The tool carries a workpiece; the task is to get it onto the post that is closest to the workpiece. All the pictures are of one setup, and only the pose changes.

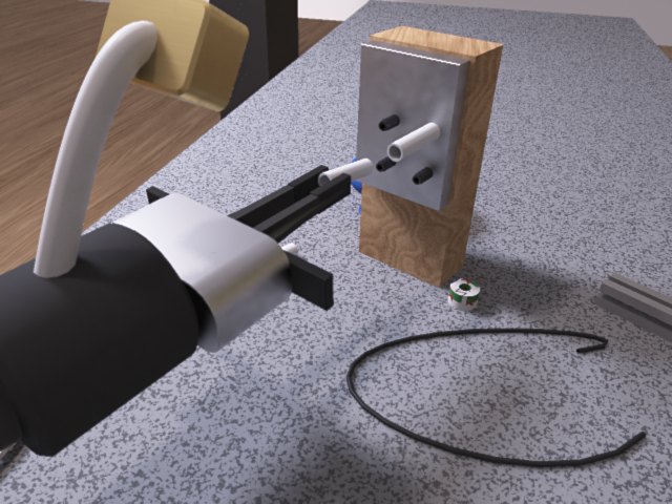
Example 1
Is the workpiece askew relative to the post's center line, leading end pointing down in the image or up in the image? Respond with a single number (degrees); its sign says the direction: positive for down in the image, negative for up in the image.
5.5
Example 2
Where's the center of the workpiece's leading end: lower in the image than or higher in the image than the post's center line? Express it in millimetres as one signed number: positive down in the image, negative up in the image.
-4.5
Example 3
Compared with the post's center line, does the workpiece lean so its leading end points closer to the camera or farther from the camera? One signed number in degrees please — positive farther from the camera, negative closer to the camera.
4.6

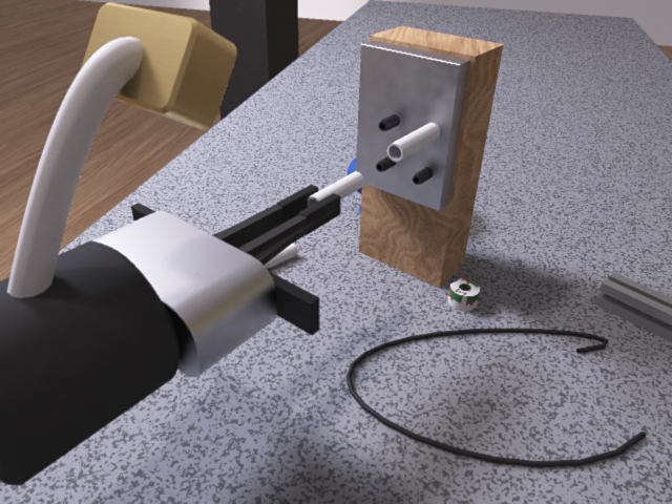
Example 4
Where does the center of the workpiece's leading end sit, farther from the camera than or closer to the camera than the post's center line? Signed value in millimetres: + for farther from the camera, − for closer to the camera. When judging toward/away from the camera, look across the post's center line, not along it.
0.0
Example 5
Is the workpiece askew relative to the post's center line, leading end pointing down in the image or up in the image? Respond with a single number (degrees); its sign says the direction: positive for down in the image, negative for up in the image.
0.0
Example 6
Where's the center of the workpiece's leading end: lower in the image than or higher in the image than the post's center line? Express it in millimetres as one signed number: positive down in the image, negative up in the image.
0.0
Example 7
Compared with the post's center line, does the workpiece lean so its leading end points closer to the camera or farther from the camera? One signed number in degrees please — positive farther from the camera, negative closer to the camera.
0.0

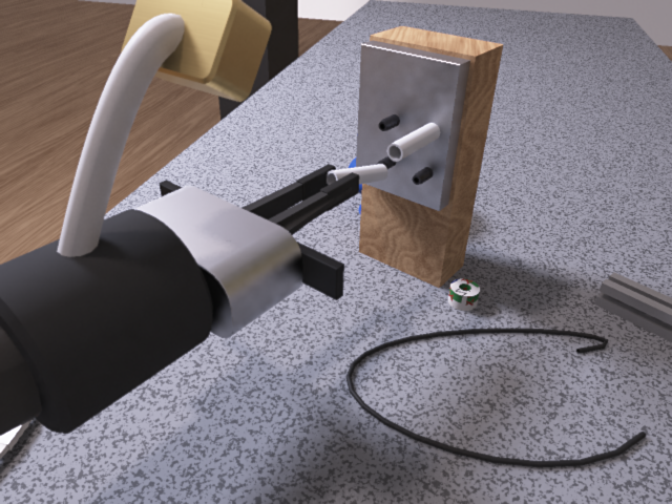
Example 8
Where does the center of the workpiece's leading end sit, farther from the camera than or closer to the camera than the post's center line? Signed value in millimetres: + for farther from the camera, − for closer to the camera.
-2.8
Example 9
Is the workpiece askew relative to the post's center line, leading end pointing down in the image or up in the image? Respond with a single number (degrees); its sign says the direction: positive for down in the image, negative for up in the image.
15.5
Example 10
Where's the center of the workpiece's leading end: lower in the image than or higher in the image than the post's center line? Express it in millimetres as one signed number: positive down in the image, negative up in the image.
3.7
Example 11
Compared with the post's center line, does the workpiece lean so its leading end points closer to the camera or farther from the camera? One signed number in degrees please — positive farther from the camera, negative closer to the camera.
-3.4

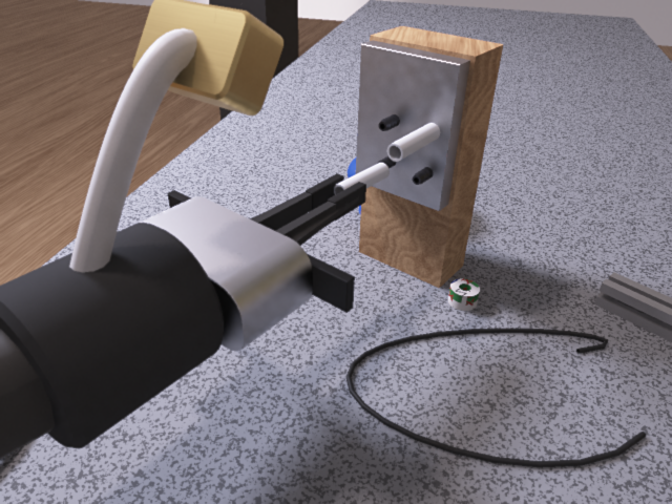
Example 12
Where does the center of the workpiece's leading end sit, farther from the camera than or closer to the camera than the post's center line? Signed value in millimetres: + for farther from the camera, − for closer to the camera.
-2.9
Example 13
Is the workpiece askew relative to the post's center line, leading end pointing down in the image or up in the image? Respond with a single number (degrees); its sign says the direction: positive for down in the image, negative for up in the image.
1.9
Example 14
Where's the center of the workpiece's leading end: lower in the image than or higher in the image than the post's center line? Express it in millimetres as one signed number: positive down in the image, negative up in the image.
2.9
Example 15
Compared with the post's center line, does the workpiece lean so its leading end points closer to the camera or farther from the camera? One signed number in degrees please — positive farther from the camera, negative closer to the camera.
-2.3

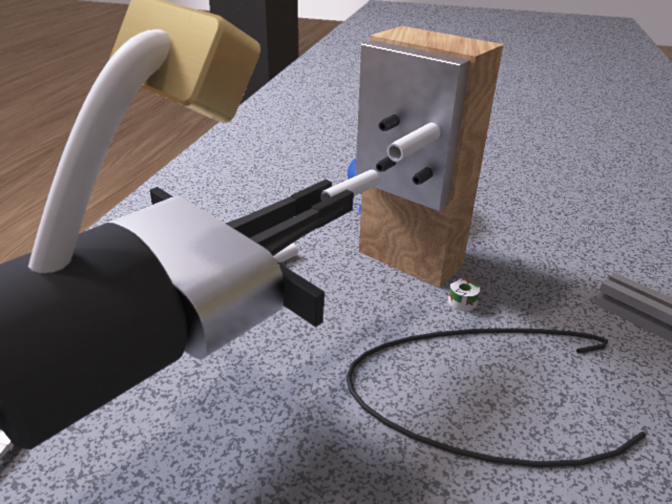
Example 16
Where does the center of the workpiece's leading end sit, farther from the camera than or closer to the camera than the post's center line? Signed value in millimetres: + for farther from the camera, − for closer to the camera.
-2.8
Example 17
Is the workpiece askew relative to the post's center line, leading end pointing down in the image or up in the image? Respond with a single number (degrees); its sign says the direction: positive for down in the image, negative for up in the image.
3.9
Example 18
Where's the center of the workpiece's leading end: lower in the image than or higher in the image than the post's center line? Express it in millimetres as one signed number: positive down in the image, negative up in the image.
3.9
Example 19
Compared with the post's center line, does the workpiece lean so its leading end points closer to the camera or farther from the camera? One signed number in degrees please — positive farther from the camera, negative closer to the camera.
-3.4

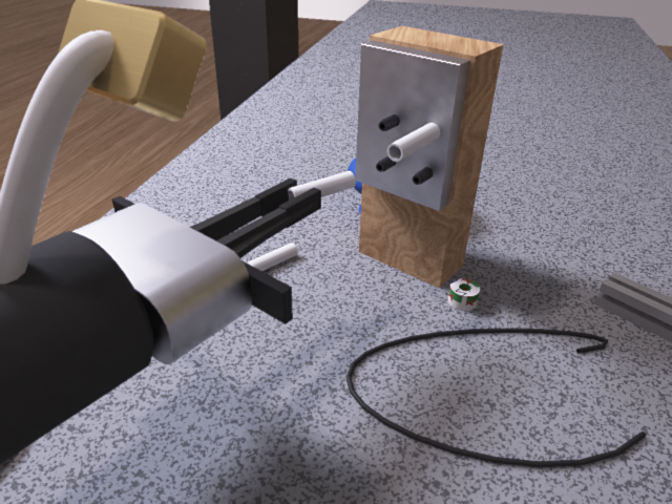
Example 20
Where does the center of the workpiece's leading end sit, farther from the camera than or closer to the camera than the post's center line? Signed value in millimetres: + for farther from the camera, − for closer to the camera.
0.9
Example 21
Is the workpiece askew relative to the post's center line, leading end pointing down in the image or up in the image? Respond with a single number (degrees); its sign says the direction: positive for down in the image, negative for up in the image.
10.9
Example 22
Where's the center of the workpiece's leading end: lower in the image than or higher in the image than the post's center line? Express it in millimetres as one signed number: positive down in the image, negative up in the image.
-2.4
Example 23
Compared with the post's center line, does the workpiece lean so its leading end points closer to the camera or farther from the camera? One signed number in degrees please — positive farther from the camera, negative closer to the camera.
-15.0

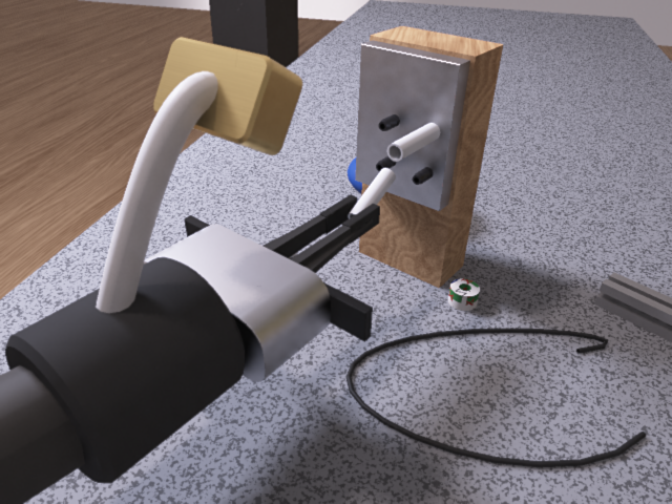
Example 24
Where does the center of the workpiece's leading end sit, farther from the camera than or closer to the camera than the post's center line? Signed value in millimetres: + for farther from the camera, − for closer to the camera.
-6.0
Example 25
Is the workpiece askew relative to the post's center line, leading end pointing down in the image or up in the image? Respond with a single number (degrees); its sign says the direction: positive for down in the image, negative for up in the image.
-18.4
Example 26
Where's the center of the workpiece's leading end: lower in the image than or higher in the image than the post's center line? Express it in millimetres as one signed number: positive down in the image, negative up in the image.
7.0
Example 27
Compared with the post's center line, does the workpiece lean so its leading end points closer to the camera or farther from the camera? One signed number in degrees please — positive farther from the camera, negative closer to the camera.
-10.3

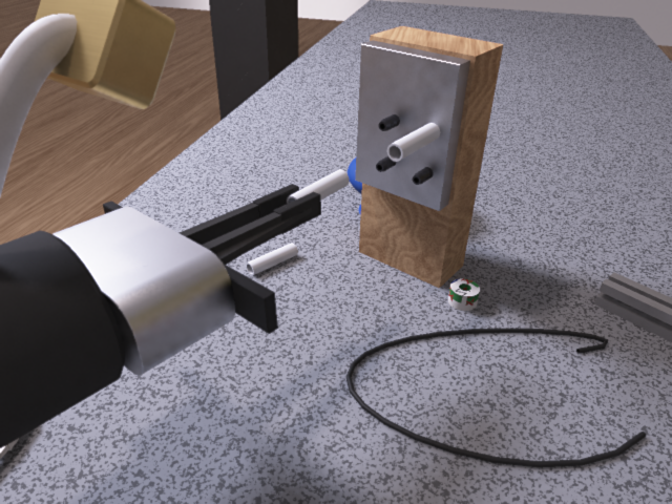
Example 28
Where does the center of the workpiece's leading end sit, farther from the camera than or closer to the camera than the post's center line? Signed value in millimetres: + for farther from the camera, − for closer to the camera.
-5.0
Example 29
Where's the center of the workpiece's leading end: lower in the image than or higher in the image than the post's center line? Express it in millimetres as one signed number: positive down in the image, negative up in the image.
-5.8
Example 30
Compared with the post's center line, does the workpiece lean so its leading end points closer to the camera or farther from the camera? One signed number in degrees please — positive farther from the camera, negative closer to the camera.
-2.1
